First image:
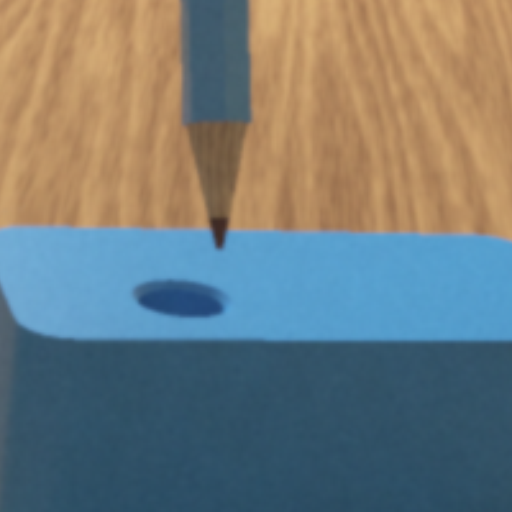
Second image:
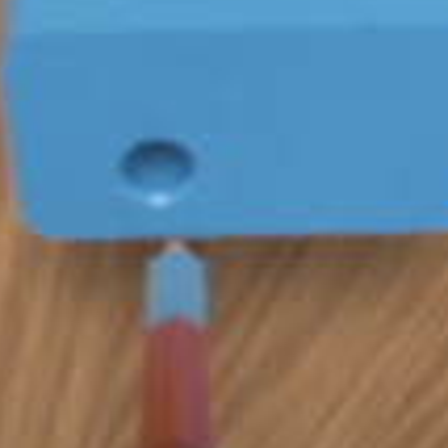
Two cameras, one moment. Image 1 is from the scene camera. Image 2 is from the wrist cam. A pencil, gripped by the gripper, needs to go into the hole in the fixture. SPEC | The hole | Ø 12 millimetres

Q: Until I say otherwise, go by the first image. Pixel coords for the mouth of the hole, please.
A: (182, 298)

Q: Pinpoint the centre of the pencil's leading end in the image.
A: (219, 249)

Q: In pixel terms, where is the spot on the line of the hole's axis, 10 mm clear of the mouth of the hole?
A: (189, 230)

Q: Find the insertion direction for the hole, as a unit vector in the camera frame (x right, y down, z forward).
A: [-0.12, 0.95, 0.29]

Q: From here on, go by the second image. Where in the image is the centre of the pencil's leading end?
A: (175, 239)

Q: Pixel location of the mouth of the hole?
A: (157, 172)

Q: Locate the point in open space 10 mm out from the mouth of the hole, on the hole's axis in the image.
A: (158, 213)

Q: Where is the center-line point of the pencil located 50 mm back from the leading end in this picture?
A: (175, 369)

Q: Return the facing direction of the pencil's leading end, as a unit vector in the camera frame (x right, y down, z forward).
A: [0.00, -0.51, 0.86]

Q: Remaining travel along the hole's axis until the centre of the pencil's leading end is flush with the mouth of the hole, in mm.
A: 10 mm

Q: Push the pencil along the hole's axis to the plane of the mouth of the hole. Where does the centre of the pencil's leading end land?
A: (174, 200)

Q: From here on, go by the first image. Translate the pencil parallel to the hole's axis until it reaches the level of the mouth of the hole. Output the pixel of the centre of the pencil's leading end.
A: (212, 315)

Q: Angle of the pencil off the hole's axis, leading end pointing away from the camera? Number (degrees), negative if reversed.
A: -22

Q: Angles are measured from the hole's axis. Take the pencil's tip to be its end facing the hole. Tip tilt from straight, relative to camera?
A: 22° toward the camera.

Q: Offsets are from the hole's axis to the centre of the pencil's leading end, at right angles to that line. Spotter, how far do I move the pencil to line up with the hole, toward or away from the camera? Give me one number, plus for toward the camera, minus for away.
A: -5 mm

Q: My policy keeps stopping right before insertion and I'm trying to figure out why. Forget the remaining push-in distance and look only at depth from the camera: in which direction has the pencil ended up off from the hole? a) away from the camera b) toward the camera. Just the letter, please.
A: b
